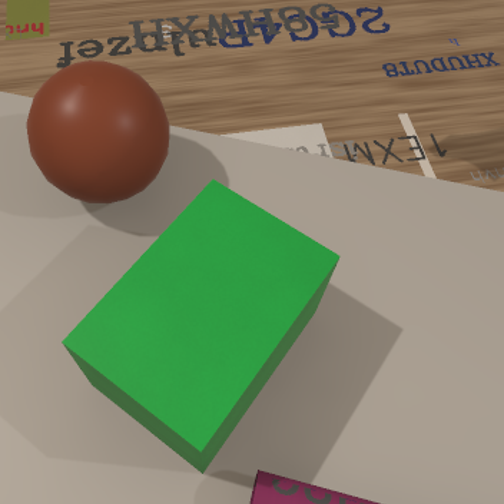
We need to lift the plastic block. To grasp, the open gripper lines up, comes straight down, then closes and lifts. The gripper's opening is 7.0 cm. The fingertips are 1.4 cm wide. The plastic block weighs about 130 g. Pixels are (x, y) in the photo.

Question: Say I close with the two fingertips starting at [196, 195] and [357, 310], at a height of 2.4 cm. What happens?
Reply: It's held firmly, and lifts cleanly.
